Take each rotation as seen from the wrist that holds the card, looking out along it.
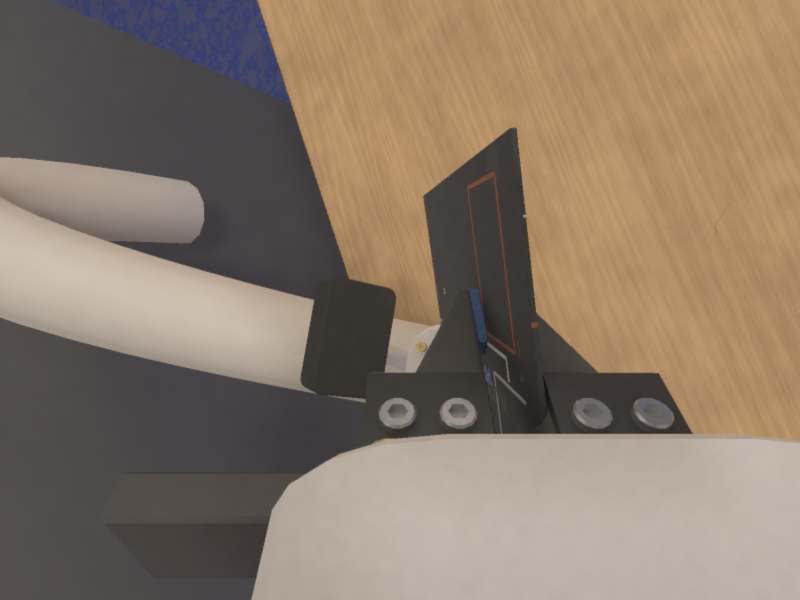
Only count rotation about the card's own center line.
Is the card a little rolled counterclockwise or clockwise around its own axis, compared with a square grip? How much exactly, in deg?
counterclockwise, 9°
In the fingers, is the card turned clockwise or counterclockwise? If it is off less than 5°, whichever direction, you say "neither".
counterclockwise
